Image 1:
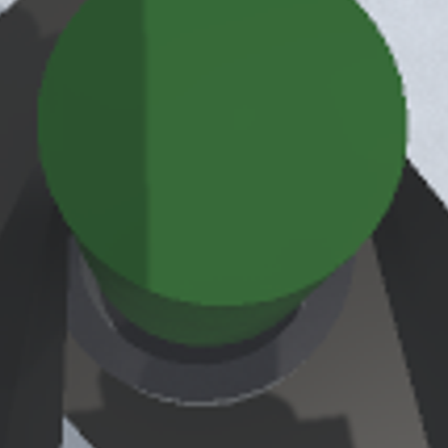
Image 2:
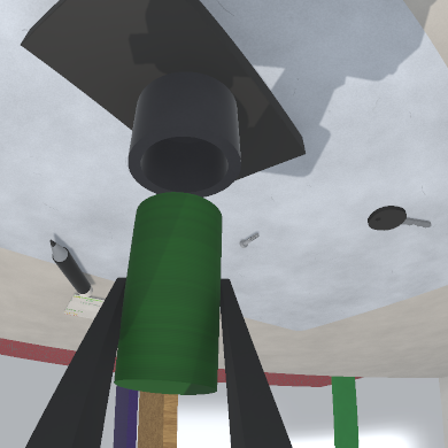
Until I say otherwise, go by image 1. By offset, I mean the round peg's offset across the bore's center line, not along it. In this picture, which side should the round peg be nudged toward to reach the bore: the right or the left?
It should be nudged toward the left.
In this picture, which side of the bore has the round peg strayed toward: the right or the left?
It has strayed toward the right.
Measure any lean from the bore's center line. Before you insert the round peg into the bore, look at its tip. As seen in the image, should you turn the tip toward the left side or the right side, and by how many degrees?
The right side, 2 degrees
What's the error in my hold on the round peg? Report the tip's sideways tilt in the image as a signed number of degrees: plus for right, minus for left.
-2°
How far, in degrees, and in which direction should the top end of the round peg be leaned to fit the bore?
2° to the left
